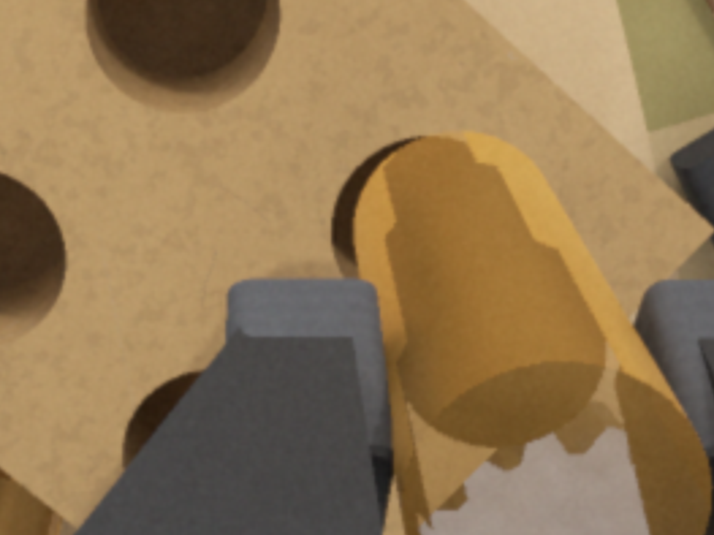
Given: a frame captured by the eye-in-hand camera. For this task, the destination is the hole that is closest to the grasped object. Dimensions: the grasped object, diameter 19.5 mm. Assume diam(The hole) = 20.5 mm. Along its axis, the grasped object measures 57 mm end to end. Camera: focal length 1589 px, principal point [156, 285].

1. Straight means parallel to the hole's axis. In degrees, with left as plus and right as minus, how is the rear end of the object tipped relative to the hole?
+3°
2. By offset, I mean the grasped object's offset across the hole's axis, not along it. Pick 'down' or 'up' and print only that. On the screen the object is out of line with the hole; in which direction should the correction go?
down
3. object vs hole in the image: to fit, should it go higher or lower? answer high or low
low
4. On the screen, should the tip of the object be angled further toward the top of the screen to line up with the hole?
No
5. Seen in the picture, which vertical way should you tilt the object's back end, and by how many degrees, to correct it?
Up, 4°
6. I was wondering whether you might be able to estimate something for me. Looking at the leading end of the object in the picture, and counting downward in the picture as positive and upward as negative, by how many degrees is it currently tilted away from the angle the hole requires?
-4°
